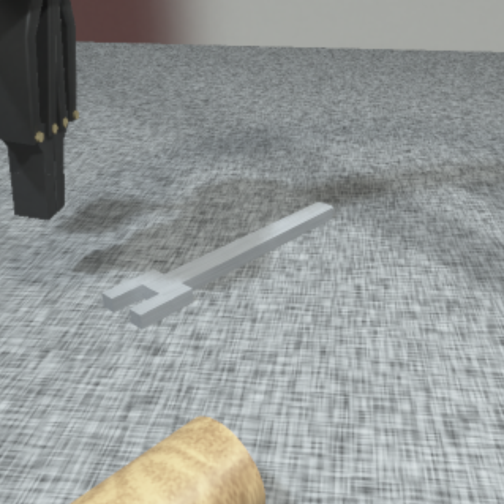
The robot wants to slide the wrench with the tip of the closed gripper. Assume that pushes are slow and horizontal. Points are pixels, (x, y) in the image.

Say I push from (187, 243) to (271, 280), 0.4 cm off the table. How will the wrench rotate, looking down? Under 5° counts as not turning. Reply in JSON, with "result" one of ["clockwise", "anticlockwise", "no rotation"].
{"result": "anticlockwise"}
